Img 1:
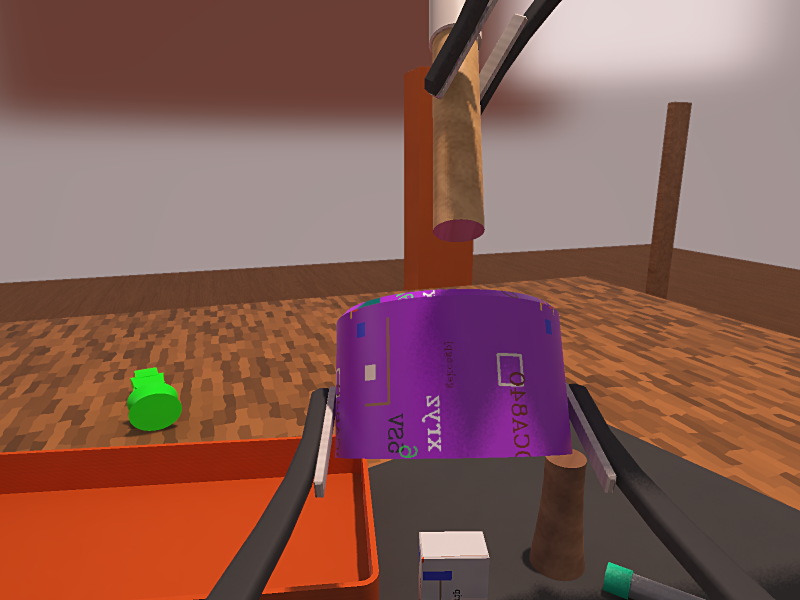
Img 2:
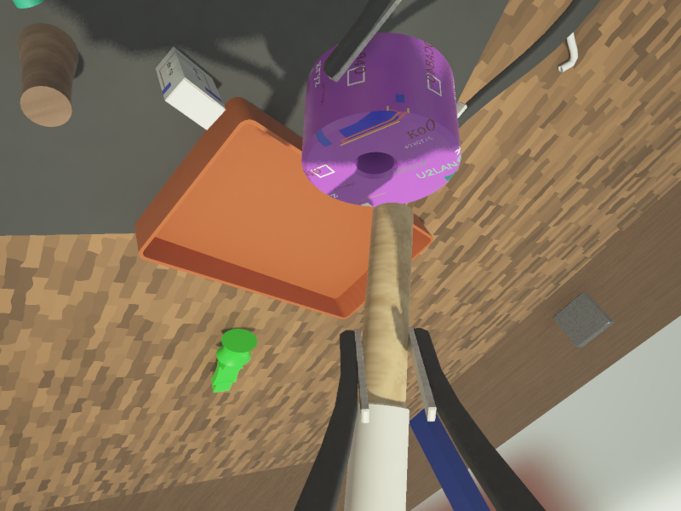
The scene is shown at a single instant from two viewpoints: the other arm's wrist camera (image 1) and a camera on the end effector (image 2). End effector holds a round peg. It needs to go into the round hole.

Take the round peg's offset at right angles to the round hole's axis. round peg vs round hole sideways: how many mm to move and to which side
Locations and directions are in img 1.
1.7 mm, left
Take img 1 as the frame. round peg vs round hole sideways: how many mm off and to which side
1.7 mm, right
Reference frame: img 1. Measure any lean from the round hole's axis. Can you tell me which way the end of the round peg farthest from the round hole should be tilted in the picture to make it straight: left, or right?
Left
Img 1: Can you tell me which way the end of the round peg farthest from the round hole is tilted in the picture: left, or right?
Right
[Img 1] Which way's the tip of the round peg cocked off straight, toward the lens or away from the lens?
Toward
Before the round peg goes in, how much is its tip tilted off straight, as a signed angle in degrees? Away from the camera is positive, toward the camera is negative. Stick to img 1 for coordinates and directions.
-4°
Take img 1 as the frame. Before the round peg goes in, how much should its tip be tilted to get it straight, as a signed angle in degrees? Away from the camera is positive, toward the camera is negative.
+4°
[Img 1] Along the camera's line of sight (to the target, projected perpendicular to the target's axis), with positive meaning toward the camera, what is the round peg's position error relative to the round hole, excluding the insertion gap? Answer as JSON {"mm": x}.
{"mm": 6.7}
